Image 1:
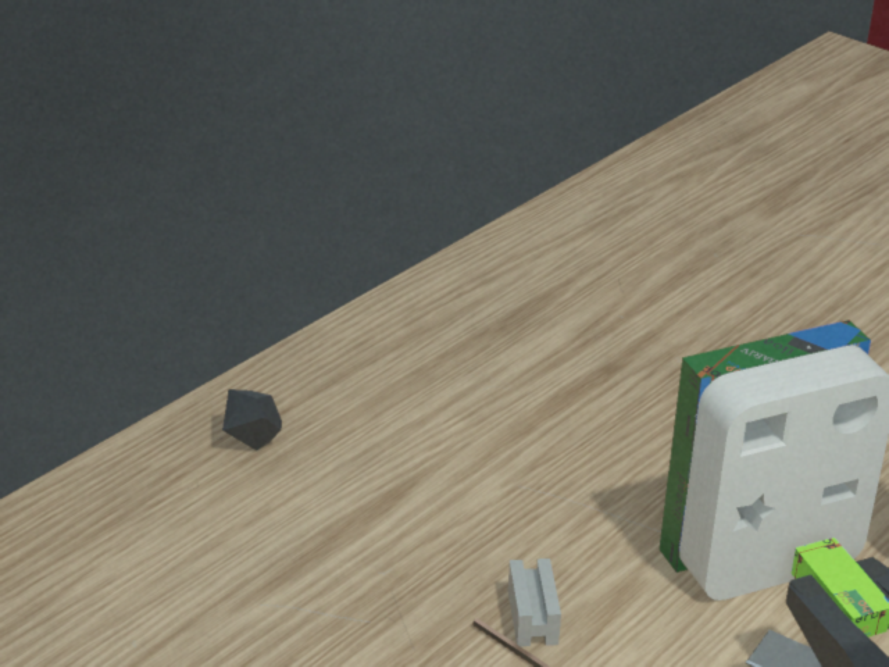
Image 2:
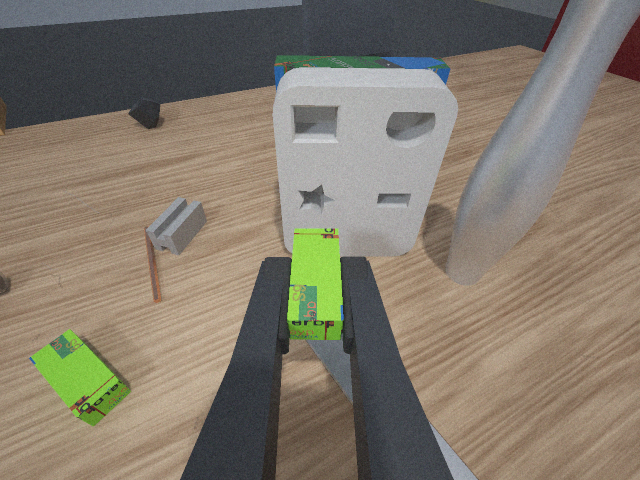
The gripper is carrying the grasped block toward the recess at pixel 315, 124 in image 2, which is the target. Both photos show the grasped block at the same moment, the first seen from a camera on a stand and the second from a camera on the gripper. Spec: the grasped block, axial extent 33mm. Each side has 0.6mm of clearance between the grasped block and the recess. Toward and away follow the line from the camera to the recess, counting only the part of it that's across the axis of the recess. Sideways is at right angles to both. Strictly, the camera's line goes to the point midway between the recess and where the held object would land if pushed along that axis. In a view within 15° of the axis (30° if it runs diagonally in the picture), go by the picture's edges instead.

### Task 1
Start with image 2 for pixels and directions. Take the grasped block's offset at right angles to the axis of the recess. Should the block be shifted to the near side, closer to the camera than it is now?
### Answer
Yes
